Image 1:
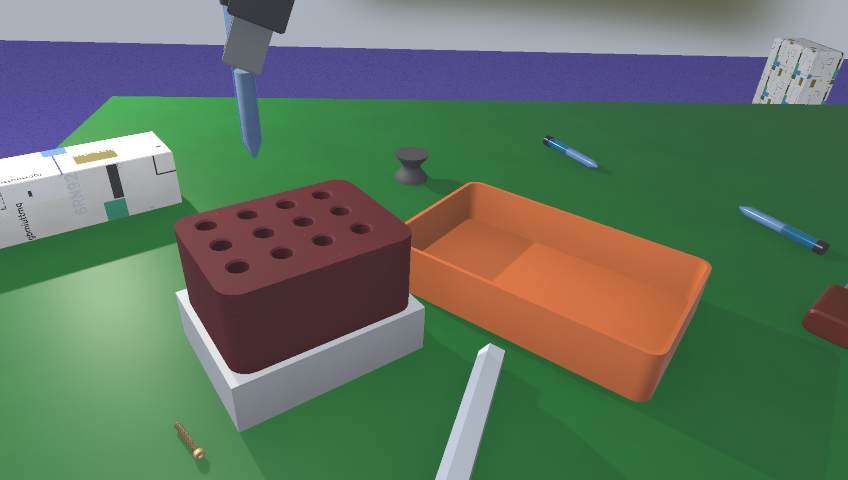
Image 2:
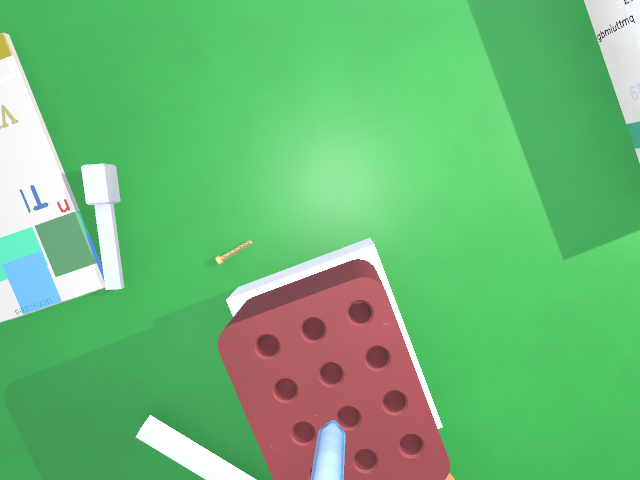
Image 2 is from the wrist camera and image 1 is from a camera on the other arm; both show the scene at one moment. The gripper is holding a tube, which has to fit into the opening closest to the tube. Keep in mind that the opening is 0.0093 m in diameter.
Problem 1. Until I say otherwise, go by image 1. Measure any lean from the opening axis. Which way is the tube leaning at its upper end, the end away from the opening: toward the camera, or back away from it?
Toward the camera

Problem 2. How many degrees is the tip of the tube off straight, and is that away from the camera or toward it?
3°, away from the camera

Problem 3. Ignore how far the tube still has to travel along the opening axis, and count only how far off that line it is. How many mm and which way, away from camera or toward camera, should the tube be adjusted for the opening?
1.3 mm toward the camera.
